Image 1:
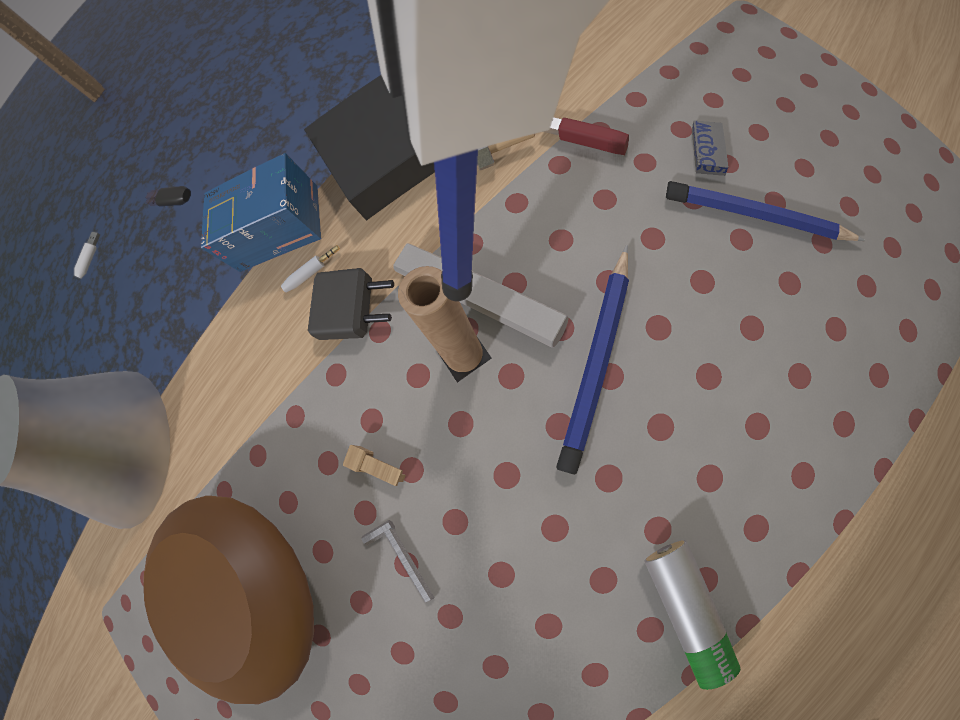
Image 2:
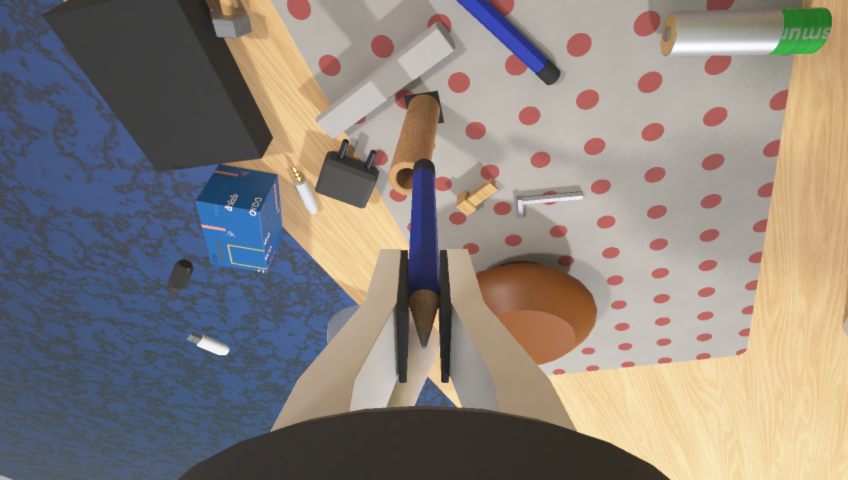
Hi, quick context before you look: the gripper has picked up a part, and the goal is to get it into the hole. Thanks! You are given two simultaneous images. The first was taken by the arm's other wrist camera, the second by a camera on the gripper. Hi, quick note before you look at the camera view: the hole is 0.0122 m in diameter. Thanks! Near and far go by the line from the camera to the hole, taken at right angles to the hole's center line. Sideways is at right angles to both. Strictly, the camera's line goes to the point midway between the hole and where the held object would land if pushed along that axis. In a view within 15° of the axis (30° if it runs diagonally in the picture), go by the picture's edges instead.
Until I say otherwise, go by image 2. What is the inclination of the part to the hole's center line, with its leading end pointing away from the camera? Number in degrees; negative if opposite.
+10.3
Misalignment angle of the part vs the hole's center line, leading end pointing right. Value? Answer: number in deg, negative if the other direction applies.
-3.9
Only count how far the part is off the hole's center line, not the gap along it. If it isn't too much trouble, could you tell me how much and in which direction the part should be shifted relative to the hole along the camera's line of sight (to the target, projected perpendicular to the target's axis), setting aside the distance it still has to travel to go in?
13 mm away from the camera
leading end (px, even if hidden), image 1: (457, 288)
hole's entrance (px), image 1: (423, 289)
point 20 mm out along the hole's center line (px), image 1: (408, 265)
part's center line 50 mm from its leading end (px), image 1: (456, 213)
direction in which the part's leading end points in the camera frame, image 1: [-0.03, 0.24, 0.97]
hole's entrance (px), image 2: (407, 179)
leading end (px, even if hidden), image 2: (424, 168)
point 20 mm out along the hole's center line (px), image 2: (402, 203)
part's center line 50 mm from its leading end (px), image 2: (424, 219)
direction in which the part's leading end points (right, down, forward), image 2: [0.00, -0.51, 0.86]
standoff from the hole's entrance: 8 mm
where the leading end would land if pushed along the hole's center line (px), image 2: (425, 159)
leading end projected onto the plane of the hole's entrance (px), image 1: (461, 297)
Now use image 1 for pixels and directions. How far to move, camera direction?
10 mm away from the camera.
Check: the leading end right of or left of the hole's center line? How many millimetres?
right, 11 mm
